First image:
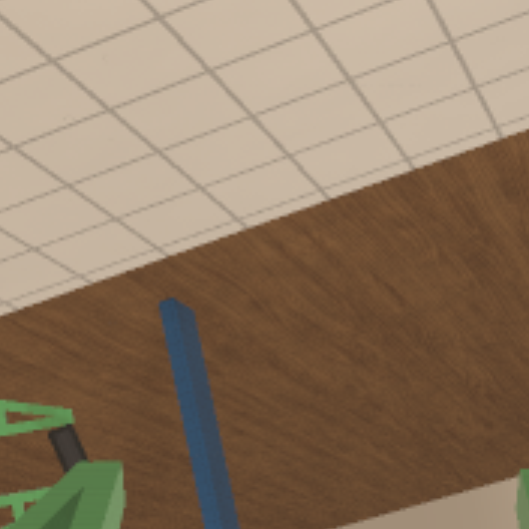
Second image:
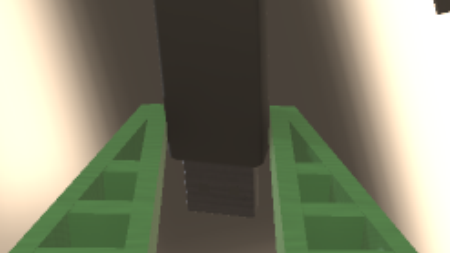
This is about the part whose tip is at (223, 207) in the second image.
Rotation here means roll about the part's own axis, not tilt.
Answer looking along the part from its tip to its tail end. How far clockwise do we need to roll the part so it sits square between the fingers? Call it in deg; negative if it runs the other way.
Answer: 13
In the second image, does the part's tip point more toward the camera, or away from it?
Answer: Away
